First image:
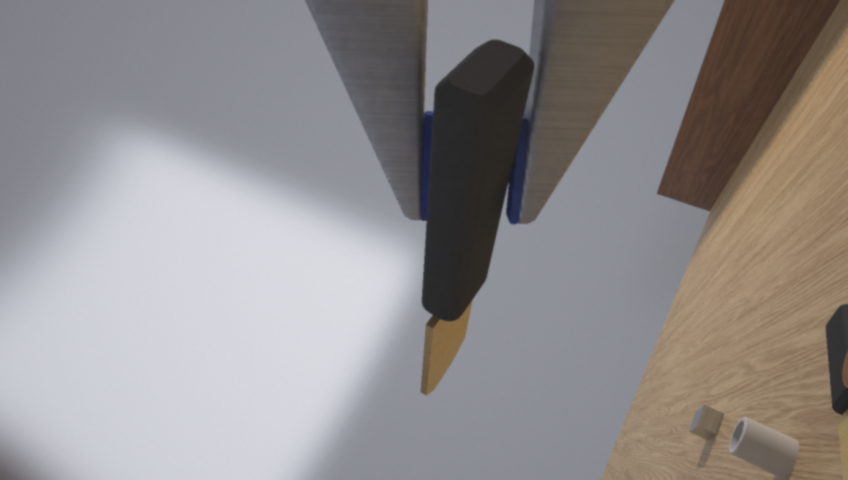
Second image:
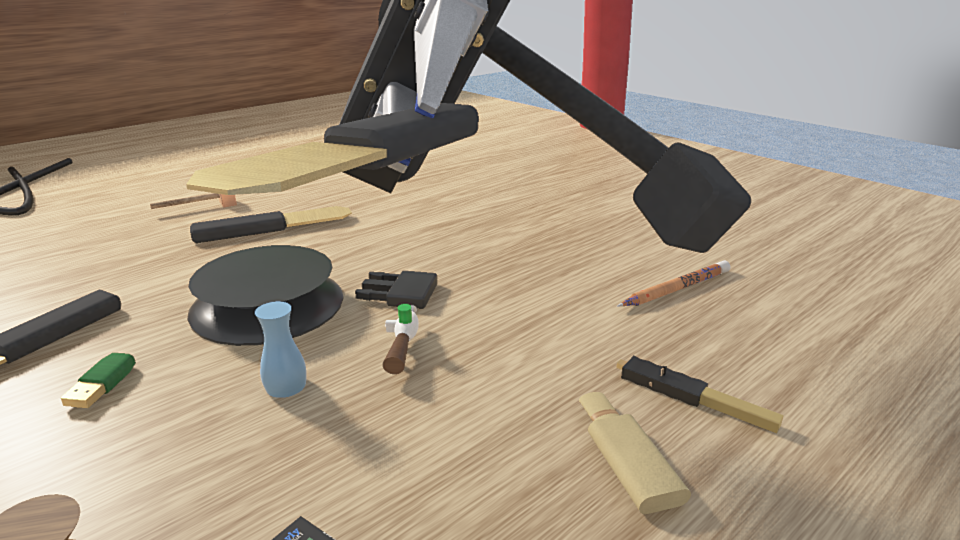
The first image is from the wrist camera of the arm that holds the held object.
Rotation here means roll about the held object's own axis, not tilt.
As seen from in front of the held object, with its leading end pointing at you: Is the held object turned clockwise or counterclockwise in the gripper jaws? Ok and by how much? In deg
31° counterclockwise
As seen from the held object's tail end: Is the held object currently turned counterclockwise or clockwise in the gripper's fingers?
clockwise
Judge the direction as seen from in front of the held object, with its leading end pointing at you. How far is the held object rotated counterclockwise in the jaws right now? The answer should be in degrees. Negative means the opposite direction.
31
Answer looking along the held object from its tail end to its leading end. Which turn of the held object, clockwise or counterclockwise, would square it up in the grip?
counterclockwise
